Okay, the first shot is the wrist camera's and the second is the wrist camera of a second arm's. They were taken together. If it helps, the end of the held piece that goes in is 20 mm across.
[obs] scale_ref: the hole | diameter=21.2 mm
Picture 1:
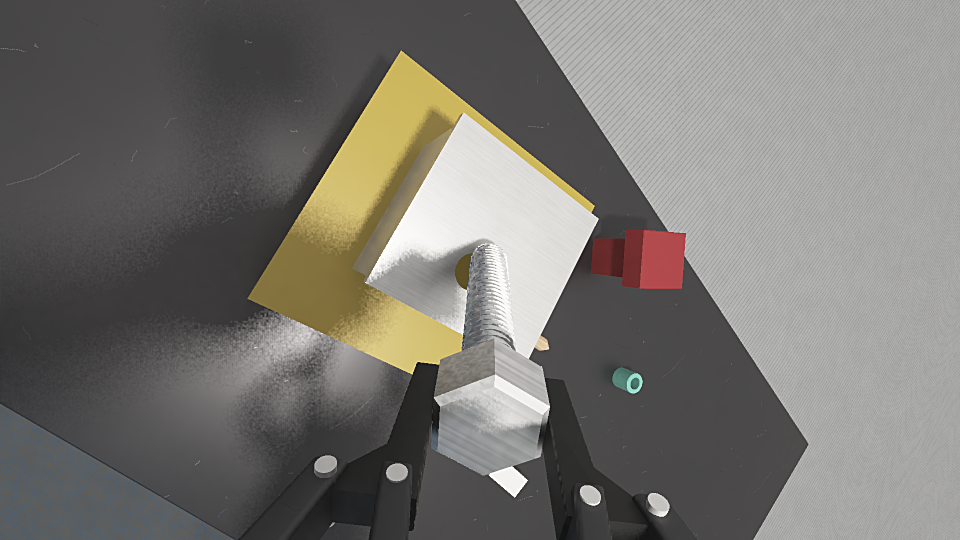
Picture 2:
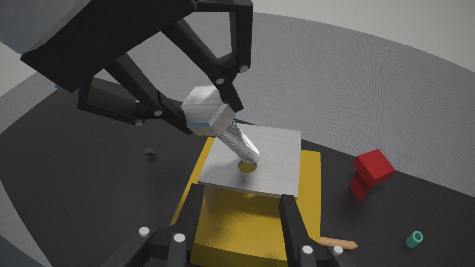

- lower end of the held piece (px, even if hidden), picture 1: (488, 259)
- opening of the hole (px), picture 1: (472, 272)
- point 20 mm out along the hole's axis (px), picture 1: (488, 275)
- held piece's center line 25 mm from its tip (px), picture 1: (488, 278)
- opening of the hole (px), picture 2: (247, 165)
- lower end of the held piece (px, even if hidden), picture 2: (250, 155)
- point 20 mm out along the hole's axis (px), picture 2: (247, 153)
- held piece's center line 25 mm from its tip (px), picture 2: (244, 148)
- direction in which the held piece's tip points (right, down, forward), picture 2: [0.31, 0.35, 0.89]
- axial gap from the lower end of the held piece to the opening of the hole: 6.8 mm
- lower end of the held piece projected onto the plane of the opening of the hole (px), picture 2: (250, 159)
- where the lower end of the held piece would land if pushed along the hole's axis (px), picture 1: (483, 258)

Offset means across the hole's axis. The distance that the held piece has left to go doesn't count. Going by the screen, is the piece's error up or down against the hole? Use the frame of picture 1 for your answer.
The error is up on the screen.

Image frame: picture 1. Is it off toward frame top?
Yes

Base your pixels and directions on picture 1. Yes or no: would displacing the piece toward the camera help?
Yes

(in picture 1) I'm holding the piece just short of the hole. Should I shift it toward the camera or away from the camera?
I should shift it toward the camera.

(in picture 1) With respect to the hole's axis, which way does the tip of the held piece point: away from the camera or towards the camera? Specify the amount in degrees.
22° away

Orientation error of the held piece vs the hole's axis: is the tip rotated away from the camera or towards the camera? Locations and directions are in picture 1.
away

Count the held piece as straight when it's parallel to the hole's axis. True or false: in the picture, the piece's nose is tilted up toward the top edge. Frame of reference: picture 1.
True

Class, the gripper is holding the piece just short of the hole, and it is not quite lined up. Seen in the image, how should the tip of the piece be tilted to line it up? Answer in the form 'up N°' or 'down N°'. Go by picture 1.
down 22°

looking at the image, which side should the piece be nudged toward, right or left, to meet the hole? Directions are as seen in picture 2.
left

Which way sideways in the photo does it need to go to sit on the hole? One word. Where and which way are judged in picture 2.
left
